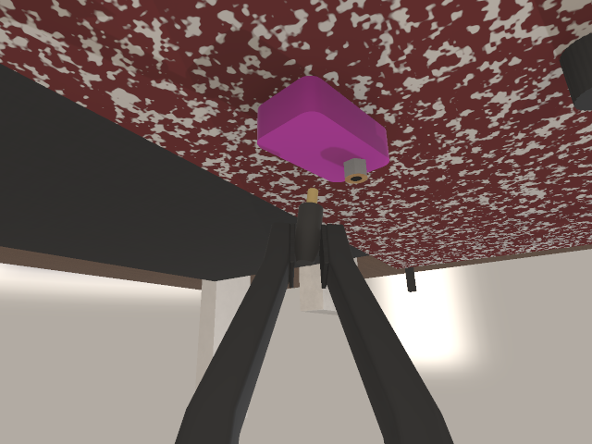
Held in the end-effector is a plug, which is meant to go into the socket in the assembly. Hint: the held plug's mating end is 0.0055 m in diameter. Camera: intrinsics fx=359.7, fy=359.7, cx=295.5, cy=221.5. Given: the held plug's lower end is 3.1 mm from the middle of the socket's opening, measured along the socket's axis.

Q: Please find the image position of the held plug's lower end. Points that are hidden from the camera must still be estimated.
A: (313, 189)
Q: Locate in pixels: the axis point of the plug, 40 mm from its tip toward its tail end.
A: (304, 262)
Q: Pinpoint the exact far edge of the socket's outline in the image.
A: (356, 181)
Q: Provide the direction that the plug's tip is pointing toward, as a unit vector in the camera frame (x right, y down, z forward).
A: [0.12, -0.89, 0.44]
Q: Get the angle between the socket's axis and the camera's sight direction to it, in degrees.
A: 65°
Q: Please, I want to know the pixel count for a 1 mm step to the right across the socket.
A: 2.0
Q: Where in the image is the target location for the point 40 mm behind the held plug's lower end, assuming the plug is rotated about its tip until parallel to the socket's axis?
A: (316, 266)
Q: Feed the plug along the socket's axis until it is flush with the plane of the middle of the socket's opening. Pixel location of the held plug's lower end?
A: (313, 183)
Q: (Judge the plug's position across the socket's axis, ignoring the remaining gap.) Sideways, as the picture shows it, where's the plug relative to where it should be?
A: Too far left
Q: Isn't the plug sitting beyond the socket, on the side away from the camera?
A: Yes
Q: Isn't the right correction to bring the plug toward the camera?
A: Yes
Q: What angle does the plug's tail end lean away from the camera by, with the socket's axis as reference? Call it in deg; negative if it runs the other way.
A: -8
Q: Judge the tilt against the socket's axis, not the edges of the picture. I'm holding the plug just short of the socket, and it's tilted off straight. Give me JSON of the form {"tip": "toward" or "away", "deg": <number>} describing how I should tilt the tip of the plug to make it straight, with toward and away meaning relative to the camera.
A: {"tip": "toward", "deg": 8}
